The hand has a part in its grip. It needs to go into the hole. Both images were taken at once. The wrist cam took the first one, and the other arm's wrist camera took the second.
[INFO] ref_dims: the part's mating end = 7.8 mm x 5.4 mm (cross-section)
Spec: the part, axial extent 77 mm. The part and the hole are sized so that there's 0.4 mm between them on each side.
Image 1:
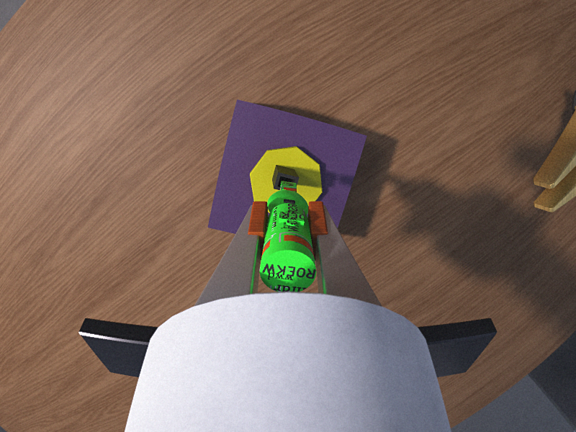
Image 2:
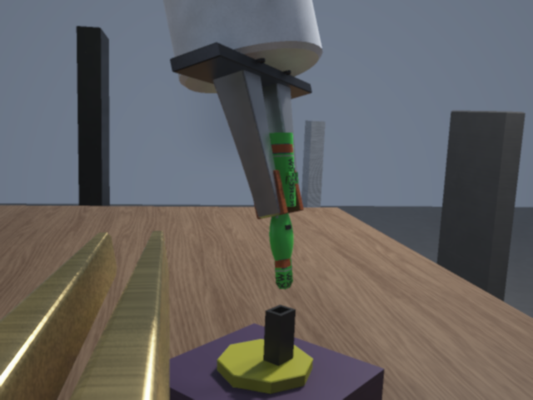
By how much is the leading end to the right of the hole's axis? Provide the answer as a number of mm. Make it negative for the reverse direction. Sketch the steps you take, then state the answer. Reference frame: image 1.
Leading end at (287, 184), hole at (286, 183)
Gap along the axis ≈ 11.6 mm
Pushed straight in, it lands at (286, 180)
Its miss has a component of 0.1 px left
Scale that way ≈ 1.76 px/mm
Offset = 0.1 / 1.76 = 0.1 mm
Answer: -0.1
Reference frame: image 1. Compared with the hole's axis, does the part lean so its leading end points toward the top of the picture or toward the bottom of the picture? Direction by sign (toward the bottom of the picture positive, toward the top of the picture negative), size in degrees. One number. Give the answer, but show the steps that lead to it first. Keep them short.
Leading end at (287, 184)
50 mm back along its center line: (287, 231)
If it were straight, that would be at (298, 213)
The difference has a component of 18.1 px toward the bottom of the picture
At about 2.44 px/mm, that's 18.1 / 2.44 = 7.4 mm
Its tail end leans asin(7.4 / 50) = 9° that way, so its leading end points toward the top of the picture
Answer: -9
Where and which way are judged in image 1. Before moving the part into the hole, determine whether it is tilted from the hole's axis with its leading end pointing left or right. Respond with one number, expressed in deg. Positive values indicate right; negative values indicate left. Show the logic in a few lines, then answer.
Leading end at (287, 184)
50 mm back along its center line: (287, 231)
If it were straight, that would be at (298, 213)
The difference has a component of 10.5 px left
At about 2.58 px/mm, that's 10.5 / 2.58 = 4.1 mm
Its tail end leans asin(4.1 / 50) = 5° that way, so its leading end points right
Answer: 5
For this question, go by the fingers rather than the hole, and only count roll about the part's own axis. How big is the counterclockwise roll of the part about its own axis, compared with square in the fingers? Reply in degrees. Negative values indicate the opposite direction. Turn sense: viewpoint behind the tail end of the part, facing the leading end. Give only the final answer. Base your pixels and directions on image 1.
-9
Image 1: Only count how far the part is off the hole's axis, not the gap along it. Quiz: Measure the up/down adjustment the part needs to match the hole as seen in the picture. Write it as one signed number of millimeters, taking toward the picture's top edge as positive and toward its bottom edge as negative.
-1.7 mm
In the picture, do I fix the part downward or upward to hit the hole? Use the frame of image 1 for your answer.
Fix it downward in the picture.
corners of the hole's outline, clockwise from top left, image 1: (280, 176), (295, 179), (292, 190), (277, 186)
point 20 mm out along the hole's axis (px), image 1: (289, 191)
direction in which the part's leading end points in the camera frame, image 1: [0.00, -0.45, 0.89]
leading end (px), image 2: (284, 288)
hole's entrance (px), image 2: (280, 309)
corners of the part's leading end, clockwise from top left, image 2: (279, 289), (284, 287), (290, 287), (285, 289)
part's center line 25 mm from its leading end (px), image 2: (281, 238)
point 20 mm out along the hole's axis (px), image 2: (282, 271)
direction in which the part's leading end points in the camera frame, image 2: [0.06, 1.00, 0.03]
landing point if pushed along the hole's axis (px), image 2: (283, 310)
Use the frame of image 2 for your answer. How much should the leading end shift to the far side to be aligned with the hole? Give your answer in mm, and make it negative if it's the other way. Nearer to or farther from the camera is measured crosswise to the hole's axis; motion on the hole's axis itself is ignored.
0.6
